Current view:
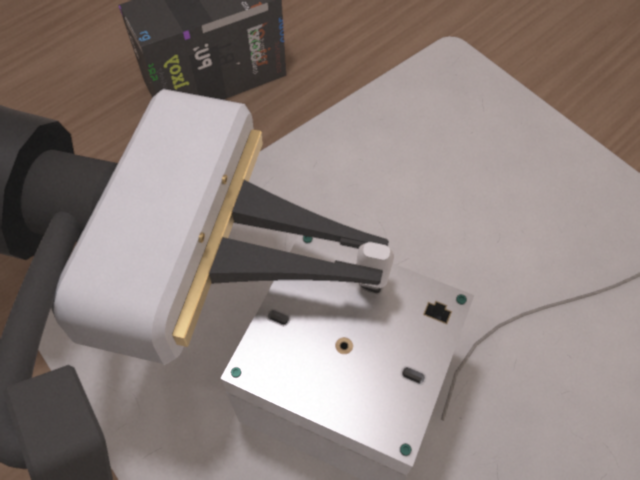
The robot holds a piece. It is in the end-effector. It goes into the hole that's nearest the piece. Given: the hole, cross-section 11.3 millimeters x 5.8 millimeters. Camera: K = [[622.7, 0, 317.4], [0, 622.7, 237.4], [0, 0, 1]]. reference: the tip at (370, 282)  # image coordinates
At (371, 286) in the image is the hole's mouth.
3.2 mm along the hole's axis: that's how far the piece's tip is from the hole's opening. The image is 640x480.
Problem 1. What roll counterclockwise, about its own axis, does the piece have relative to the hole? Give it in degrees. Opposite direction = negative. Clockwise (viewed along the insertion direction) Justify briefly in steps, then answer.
Across its tip, its midline runs from (359, 280) to (380, 284)
Matched to the hole, that would run from (360, 278) to (379, 286)
So it's rolled about 11° counterclockwise
Answer: 11

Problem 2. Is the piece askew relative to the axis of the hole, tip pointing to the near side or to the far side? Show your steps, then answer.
Tip at (370, 282)
30 mm back along its center line: (374, 261)
If it were straight, that would be at (374, 255)
The difference has a component of 6.2 px to the near side
At about 1.82 px/mm, that's 6.2 / 1.82 = 3.4 mm
Its tail end leans asin(3.4 / 30) = 7° that way, so its tip points to the far side
Answer: far side

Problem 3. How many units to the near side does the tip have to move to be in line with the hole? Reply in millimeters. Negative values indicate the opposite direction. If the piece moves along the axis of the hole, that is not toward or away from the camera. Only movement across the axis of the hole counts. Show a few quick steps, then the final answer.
Tip at (370, 282), hole at (371, 286)
Gap along the axis ≈ 3.2 mm
Pushed straight in, it lands at (369, 285)
Its miss has a component of 0.7 px to the far side
Scale that way ≈ 1.7 px/mm
Offset = 0.7 / 1.7 = 0.4 mm
Answer: 0.4
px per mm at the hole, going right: 1.9
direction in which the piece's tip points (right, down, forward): [0.01, 0.40, 0.92]
